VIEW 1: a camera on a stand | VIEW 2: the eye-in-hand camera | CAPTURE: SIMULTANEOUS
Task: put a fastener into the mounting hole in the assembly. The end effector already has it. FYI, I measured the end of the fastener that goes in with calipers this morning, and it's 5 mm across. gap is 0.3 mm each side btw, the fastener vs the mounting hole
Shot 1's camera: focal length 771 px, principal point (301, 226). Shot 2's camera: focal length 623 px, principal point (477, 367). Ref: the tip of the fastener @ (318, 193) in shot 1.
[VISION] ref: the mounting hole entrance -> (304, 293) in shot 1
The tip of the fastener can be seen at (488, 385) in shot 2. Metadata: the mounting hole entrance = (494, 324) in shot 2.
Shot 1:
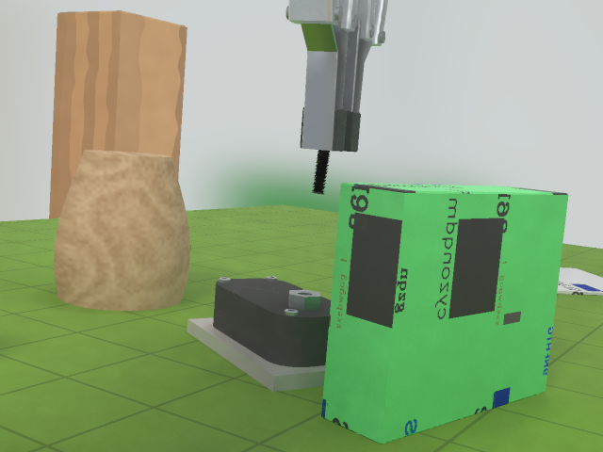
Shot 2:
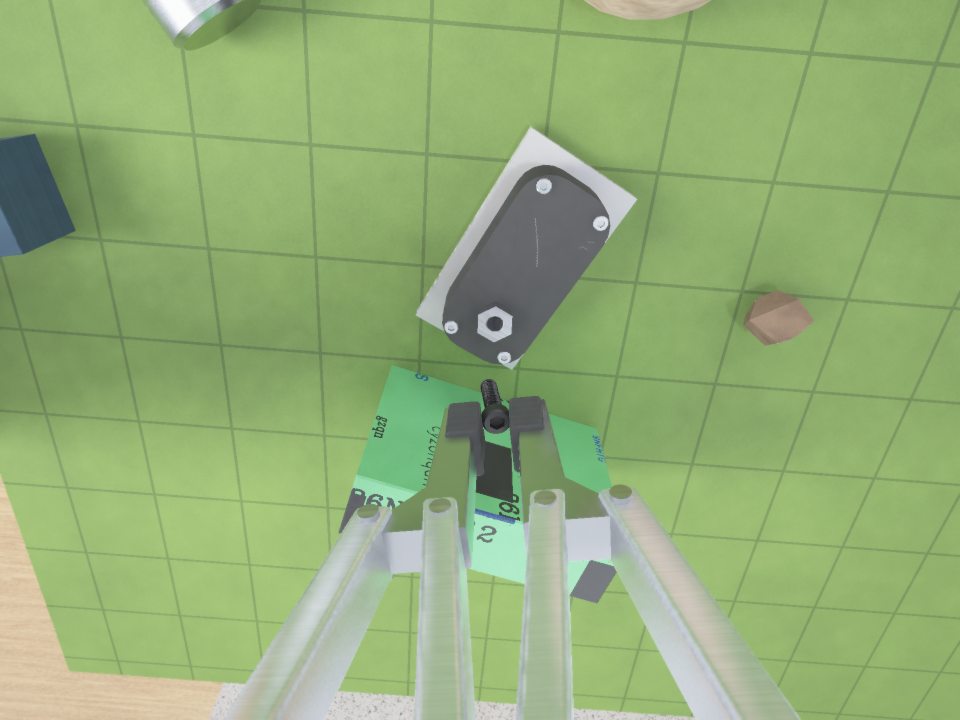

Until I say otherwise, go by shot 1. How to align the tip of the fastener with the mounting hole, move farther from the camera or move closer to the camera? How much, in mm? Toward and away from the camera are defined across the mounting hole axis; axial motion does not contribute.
3 mm farther
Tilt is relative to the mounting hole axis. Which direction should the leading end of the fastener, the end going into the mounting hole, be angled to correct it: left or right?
right
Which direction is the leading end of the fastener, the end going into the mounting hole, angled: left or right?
left
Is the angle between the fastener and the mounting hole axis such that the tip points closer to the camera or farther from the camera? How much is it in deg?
6° closer
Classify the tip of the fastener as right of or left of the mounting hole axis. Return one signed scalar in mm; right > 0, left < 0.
2
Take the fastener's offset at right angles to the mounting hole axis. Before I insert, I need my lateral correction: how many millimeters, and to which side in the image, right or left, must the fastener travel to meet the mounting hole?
2 mm, left
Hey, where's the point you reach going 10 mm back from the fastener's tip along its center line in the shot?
(321, 166)
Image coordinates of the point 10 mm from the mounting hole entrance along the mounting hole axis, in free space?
(307, 267)
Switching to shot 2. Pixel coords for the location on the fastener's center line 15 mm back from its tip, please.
(494, 412)
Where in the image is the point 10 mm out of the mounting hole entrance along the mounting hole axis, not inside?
(494, 336)
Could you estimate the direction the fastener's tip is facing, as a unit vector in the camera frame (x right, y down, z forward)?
[-0.10, -0.46, 0.88]
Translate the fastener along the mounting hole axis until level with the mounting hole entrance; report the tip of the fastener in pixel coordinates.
(489, 332)
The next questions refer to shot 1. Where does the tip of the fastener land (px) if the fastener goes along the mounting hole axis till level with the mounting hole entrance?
(309, 295)
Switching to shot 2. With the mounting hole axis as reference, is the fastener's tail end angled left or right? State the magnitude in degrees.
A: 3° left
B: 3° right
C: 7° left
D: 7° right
D
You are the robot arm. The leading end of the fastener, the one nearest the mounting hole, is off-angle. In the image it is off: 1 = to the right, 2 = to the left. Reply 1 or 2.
2
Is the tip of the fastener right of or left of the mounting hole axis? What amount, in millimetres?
2 mm left
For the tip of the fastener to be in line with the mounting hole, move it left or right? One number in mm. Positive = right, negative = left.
2
